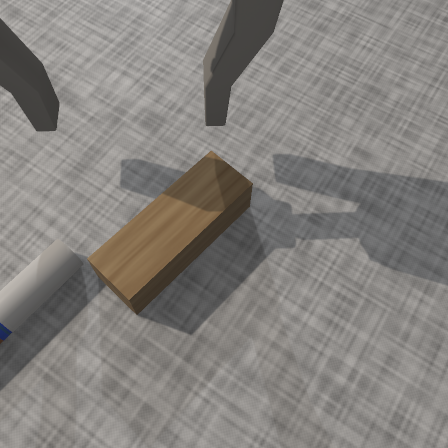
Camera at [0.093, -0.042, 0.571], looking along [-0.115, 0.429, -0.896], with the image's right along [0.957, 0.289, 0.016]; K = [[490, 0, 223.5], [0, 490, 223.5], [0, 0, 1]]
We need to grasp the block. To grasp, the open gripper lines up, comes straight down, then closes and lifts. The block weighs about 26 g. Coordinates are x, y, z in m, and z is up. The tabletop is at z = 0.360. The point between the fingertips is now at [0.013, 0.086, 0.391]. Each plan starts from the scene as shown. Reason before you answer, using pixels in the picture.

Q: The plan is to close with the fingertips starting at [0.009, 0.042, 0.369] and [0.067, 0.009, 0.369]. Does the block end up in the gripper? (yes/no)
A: Open fingertips: [95, 213] and [190, 317]
Their height above the table: 0.009 m
Way in: clear.
The fingers overlap it by 0.013 m from their tips.
Width at the pads: 0.026 m
Once gripped, the pads press on it head-on.
Weight: about 26 g
Center of mass: [175, 230], 0.021 m horizontally from the middle of where it's gripped
The pads can hold that.
Answer: yes

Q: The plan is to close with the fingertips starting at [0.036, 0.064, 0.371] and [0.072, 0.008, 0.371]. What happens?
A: Open fingertips: [165, 188] and [201, 322]
Their height above the table: 0.011 m
Way in: clear.
The fingers overlap it by 0.011 m from their tips.
Width at the pads: 0.033 m
Once gripped, the pads press on it head-on.
Weight: about 26 g
Center of mass: [175, 230], 0.001 m horizontally from the middle of where it's gripped
The pads can hold that.
Answer: It's held firmly, and lifts cleanly.

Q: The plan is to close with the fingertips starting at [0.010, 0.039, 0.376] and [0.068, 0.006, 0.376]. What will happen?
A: Open fingertips: [92, 213] and [190, 321]
Their height above the table: 0.016 m
Way in: clear.
The fingers overlap it by 0.006 m from their tips.
Width at the pads: 0.026 m
Once gripped, the pads press on it about 5° from head-on.
Weight: about 26 g
Center of mass: [175, 230], 0.023 m horizontally from the middle of where it's gripped
The pads can hold that.
Answer: It's held firmly, and lifts cleanly.

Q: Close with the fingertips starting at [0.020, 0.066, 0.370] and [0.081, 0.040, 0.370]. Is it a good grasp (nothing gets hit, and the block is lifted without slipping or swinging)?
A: Open fingertips: [136, 176] and [245, 261]
Their height above the table: 0.010 m
Way in: clear.
The fingers overlap it by 0.012 m from their tips.
Width at the pads: 0.025 m
Once gripped, the pads press on it head-on.
Weight: about 26 g
Center of mass: [175, 230], 0.009 m horizontally from the middle of where it's gripped
The pads can hold that.
Answer: Yes

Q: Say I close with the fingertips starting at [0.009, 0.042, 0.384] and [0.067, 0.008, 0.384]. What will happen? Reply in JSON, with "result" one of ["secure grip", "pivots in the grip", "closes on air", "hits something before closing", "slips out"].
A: Open fingertips: [88, 198] and [188, 310]
Their height above the table: 0.024 m
Way in: clear.
Between the pads: nothing. They close 0.002 m short of it.
Answer: {"result": "closes on air"}

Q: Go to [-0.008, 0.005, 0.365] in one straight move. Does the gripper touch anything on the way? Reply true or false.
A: Path of the gripper's tip: [131, 113] to [28, 279]
Height above the table: 0.031 m to 0.005 m
After 0.031 m, a finger hits the block at [188, 183].
Answer: true

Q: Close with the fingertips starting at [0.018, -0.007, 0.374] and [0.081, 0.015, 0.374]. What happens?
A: Open fingertips: [65, 317] and [229, 309]
Their height above the table: 0.014 m
Way in: clear.
The fingers overlap it by 0.008 m from their tips.
They only catch its edge, so the first finger pushes it aside.
Answer: A finger catches its edge, and pushes it aside.

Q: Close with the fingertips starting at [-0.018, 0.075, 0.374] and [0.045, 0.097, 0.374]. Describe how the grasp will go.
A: Open fingertips: [68, 138] and [205, 134]
Their height above the table: 0.014 m
Way in: clear.
Between the pads: nothing. They close 0.009 m to the side of it.
Answer: The fingers miss it, and close on air.
